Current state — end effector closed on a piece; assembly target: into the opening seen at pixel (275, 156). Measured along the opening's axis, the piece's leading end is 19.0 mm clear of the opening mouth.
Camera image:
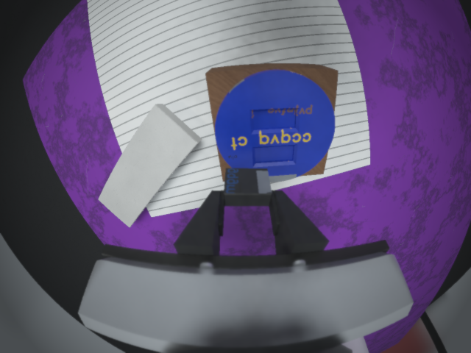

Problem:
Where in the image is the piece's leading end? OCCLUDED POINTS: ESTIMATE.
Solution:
[246, 174]
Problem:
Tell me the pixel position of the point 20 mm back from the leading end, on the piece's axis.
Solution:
[247, 196]
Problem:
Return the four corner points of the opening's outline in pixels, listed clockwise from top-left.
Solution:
[254, 149], [294, 147], [293, 162], [255, 165]
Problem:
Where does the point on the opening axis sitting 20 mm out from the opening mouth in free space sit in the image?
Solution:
[280, 172]
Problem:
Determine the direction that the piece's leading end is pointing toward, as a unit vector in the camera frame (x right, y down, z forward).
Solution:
[0.01, -0.63, 0.78]
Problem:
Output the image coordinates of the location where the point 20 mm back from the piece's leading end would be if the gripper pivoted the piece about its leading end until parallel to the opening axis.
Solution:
[247, 196]
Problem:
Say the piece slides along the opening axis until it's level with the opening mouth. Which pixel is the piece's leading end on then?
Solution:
[245, 157]
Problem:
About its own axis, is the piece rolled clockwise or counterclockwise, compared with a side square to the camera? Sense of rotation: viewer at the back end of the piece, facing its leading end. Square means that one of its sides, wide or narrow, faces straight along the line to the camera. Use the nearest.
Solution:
clockwise
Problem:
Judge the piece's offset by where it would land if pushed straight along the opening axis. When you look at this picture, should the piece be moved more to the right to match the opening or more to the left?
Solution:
right
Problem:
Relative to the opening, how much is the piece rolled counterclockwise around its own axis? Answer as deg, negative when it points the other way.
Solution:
-5
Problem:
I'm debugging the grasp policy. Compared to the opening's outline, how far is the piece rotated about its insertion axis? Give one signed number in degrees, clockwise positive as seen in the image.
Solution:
5°
